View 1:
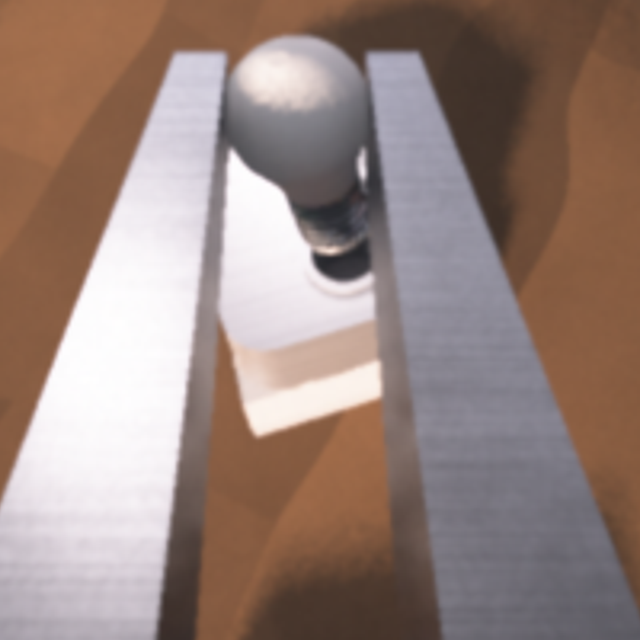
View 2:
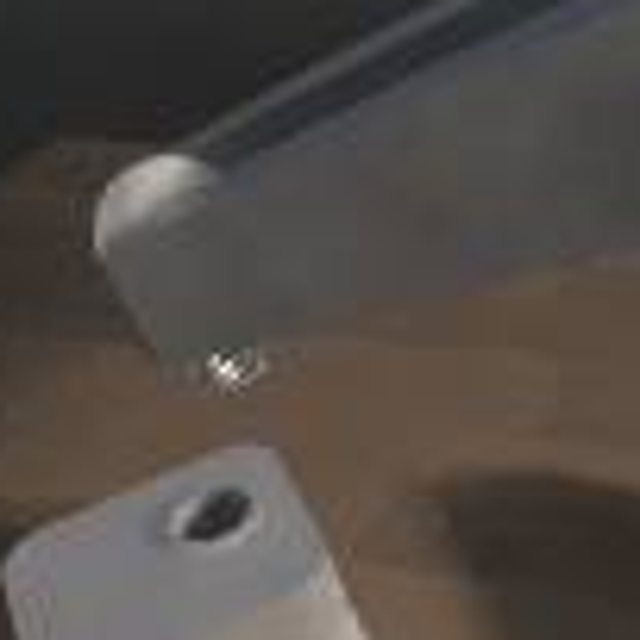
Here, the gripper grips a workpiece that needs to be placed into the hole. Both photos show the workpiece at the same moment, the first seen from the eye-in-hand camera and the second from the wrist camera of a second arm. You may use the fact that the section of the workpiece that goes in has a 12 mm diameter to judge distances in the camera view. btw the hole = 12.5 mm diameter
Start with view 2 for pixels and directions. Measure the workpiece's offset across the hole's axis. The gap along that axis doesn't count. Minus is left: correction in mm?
-10.4 mm
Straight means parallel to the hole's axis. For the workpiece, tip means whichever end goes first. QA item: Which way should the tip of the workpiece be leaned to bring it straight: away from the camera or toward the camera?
The tip should be leaned 6° toward the camera.
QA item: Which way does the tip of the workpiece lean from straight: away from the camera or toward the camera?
The tip leans 6° away from the camera.
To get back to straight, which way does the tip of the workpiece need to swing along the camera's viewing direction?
Toward the camera
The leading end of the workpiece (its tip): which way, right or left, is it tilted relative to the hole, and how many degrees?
Right, 3°
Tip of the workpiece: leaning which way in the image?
Right
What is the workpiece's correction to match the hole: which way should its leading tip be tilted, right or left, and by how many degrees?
Left, 3 degrees
